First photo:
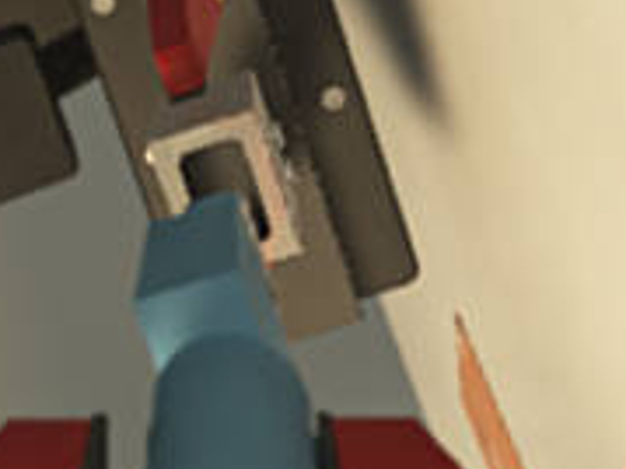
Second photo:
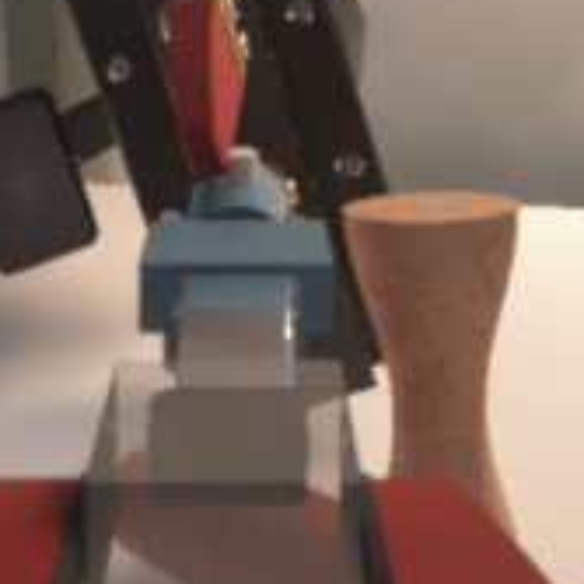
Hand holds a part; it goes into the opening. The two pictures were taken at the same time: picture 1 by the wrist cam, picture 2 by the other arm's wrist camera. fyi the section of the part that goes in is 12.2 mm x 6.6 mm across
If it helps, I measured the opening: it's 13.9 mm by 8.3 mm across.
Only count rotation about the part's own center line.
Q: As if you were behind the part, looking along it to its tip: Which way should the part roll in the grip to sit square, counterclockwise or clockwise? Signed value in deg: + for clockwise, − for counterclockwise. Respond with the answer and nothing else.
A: +18
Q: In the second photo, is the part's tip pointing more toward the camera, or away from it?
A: Toward
